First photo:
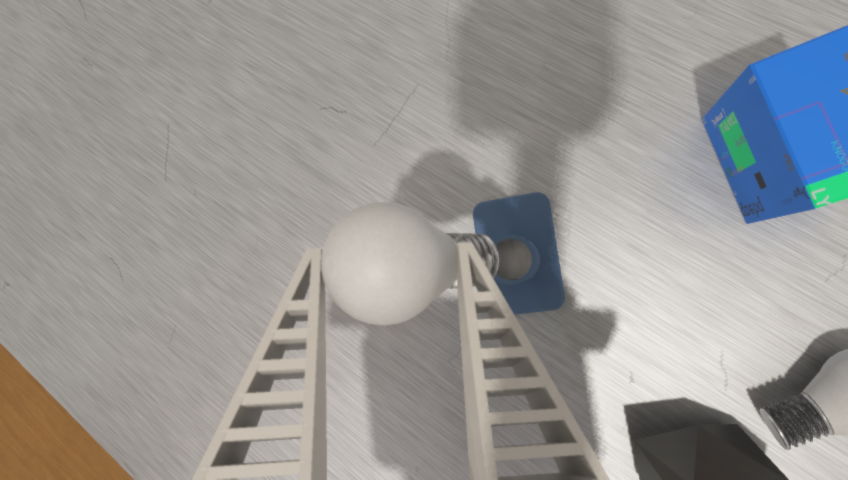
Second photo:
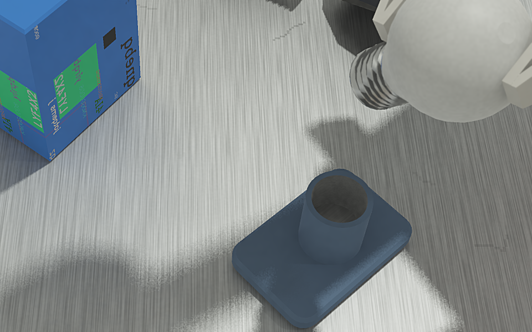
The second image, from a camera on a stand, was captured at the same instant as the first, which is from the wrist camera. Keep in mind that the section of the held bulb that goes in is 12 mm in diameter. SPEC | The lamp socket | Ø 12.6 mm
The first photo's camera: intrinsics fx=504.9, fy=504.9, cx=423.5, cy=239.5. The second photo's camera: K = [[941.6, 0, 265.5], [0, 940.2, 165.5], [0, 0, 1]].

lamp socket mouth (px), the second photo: (339, 198)
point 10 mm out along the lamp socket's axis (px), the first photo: (505, 259)
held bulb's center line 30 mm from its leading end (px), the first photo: (366, 263)
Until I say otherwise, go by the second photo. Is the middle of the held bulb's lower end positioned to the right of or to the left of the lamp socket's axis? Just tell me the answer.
right
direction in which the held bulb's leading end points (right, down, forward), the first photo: [0.78, 0.00, 0.63]
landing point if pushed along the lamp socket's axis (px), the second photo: (343, 202)
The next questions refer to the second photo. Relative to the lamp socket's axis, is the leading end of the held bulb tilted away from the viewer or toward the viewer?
away
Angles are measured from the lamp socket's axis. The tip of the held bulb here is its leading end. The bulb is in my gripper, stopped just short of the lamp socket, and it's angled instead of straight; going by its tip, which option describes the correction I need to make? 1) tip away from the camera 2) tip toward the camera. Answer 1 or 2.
2
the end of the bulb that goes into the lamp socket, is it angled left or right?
left
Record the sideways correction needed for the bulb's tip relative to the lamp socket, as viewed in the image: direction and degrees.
Right, 26.6°
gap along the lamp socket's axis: 42.0 mm
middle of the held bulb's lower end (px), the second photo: (375, 79)
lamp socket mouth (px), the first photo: (510, 259)
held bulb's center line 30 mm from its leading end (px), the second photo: (474, 44)
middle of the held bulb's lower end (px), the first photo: (480, 259)
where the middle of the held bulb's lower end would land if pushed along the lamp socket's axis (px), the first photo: (506, 260)
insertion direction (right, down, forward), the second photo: [-0.07, 0.57, 0.82]
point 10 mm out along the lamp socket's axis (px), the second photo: (346, 173)
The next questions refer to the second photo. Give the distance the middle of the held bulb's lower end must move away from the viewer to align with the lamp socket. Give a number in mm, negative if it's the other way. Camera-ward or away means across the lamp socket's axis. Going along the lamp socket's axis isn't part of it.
+0.7
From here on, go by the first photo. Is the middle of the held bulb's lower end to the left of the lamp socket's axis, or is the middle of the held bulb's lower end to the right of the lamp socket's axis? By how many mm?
left, 1.3 mm
